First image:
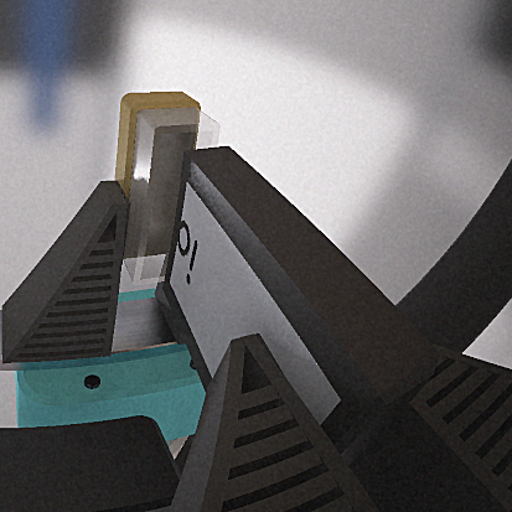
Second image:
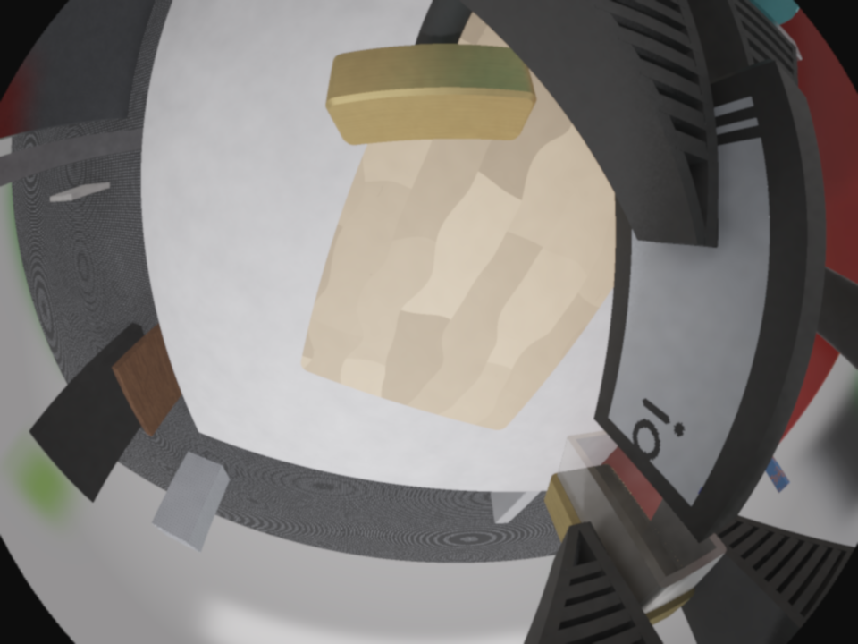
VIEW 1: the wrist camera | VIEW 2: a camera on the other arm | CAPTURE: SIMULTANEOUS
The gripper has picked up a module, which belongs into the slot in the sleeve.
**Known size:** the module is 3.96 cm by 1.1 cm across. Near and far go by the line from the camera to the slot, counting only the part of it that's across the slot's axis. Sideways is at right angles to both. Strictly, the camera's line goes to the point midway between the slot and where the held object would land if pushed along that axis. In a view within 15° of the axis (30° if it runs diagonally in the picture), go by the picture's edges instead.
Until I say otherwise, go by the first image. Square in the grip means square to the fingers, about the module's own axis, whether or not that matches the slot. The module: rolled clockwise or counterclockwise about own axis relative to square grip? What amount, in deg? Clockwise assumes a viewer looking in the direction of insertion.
Counterclockwise, 2.6°
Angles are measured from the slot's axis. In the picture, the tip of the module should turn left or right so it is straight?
left
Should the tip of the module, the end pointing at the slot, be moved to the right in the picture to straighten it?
No
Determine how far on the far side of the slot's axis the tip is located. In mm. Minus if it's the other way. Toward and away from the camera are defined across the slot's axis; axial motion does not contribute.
1.7
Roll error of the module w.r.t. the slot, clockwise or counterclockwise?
Counterclockwise
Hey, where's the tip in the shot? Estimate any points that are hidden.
(193,221)
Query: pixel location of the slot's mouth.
(176,211)
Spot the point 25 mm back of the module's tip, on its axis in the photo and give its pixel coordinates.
(237,289)
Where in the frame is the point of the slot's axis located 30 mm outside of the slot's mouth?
(231,288)
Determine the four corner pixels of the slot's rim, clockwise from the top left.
(162,134), (213,130), (185,272), (140,279)
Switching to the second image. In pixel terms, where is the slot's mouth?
(639,488)
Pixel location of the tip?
(657,468)
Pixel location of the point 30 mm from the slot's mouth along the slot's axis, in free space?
(687,348)
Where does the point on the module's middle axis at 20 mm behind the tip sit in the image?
(689,377)
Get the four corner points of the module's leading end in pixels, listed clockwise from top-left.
(599,425), (626,419), (725,520), (696,539)
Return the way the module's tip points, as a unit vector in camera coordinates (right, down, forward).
[0.03, 0.97, 0.25]
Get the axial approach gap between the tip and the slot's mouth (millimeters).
4.8 mm
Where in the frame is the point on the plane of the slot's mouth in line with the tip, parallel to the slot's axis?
(648,486)
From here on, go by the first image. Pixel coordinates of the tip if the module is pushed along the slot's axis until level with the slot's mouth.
(185,210)
